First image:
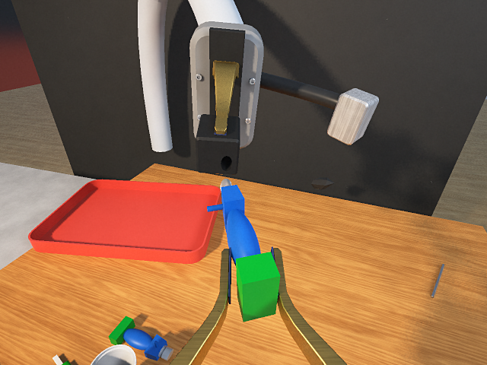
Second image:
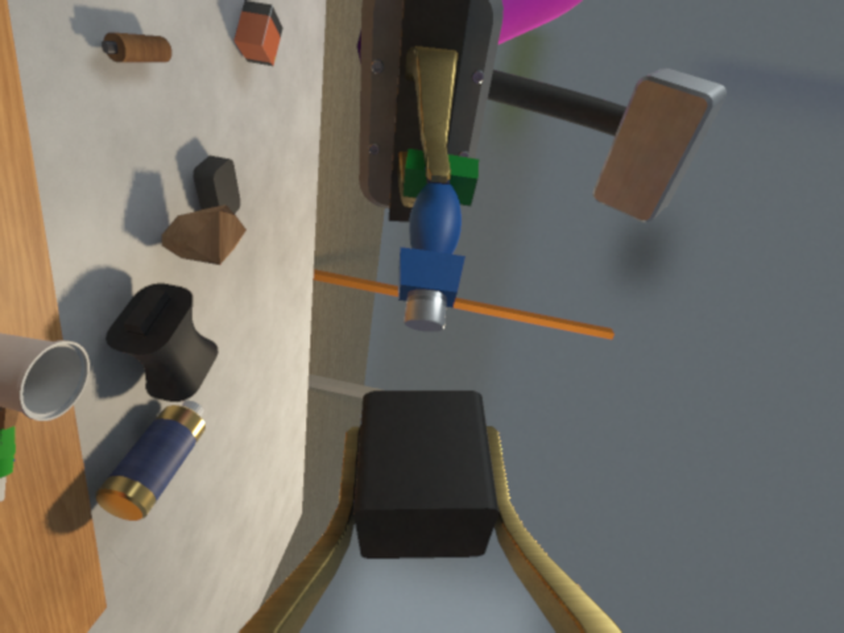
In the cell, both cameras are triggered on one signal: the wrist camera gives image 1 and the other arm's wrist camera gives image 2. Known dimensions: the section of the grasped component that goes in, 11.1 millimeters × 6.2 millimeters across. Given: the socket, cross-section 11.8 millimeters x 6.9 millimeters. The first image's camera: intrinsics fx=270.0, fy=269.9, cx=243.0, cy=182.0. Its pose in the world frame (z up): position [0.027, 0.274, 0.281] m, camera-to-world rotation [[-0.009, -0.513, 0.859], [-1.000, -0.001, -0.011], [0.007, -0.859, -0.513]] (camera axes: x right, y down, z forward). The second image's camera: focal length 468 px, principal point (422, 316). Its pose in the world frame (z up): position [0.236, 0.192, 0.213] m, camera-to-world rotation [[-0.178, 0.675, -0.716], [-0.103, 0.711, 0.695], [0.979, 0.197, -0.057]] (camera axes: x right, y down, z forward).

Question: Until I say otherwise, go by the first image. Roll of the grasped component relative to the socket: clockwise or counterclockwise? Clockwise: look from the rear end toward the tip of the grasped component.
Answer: Counterclockwise

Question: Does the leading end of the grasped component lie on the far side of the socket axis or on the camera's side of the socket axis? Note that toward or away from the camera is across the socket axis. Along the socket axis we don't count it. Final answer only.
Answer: Camera's side

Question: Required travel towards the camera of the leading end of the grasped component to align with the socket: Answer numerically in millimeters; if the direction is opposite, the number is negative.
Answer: -5.1

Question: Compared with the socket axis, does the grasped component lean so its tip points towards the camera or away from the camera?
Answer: Away

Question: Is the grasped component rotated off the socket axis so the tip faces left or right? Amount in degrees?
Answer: Left, 12.4 deg

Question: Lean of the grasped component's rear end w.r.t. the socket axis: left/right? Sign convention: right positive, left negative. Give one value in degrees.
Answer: +12.4

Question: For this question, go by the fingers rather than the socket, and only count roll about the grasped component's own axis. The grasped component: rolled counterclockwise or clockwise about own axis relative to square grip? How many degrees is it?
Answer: Counterclockwise, 0.6 deg
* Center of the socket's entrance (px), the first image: (226, 163)
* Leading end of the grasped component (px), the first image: (226, 186)
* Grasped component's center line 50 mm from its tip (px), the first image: (249, 265)
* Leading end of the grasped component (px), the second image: (424, 325)
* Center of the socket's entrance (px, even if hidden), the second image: (405, 405)
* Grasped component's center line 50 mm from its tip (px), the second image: (438, 197)
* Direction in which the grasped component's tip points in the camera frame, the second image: [-0.10, 0.83, -0.55]
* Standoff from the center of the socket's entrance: 25.4 mm
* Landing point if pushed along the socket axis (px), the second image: (427, 404)
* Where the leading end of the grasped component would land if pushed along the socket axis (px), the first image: (227, 157)
